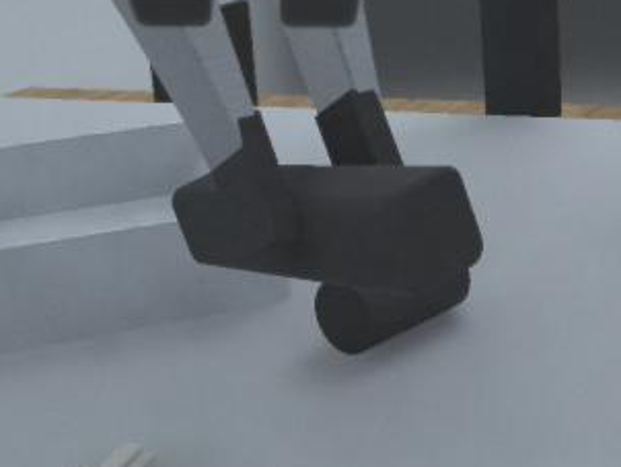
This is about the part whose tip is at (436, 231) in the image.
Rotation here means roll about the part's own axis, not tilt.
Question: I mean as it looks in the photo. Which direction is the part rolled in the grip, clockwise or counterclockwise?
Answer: counterclockwise
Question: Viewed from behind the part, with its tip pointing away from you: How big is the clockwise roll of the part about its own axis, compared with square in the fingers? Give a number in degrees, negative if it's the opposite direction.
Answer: +12
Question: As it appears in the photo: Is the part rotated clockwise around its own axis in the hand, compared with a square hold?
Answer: no
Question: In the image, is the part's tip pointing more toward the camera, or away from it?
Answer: toward
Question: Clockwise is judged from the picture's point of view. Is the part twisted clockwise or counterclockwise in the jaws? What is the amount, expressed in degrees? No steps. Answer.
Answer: counterclockwise, 12°
